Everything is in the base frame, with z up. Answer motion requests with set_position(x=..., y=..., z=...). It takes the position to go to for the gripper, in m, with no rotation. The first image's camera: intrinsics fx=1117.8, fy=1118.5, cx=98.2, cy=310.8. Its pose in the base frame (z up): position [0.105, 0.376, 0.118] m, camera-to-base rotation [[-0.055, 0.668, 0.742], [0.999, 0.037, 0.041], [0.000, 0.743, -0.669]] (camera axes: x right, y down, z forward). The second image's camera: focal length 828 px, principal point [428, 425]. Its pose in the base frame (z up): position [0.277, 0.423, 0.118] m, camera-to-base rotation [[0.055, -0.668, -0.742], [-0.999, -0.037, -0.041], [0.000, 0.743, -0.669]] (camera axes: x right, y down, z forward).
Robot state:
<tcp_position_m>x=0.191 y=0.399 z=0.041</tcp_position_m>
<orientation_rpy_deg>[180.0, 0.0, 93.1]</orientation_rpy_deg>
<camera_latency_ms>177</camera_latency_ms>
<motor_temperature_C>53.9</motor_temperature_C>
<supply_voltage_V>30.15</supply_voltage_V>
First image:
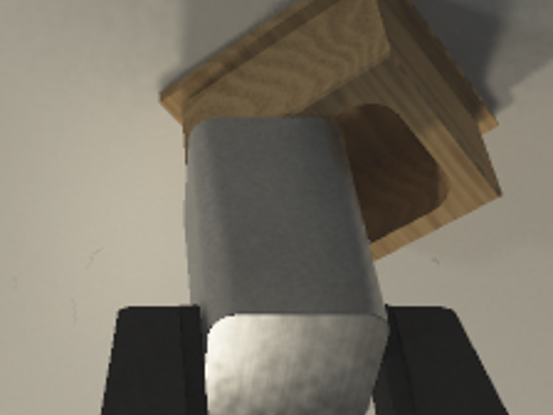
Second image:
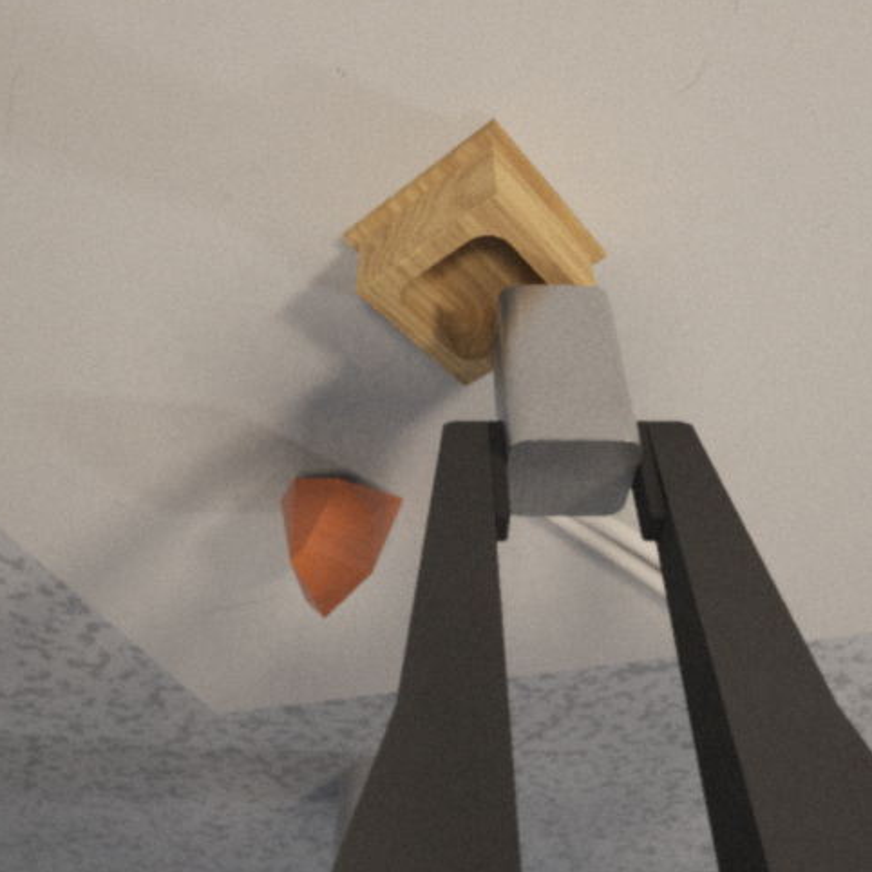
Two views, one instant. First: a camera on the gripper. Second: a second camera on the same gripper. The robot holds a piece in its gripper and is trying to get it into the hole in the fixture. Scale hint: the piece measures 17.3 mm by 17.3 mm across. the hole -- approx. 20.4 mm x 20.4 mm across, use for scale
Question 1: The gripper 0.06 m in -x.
set_position(x=0.131, y=0.399, z=0.041)

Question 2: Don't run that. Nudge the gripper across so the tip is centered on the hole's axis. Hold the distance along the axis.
set_position(x=0.194, y=0.410, z=0.041)

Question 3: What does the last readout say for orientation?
[180.0, 0.0, 93.1]
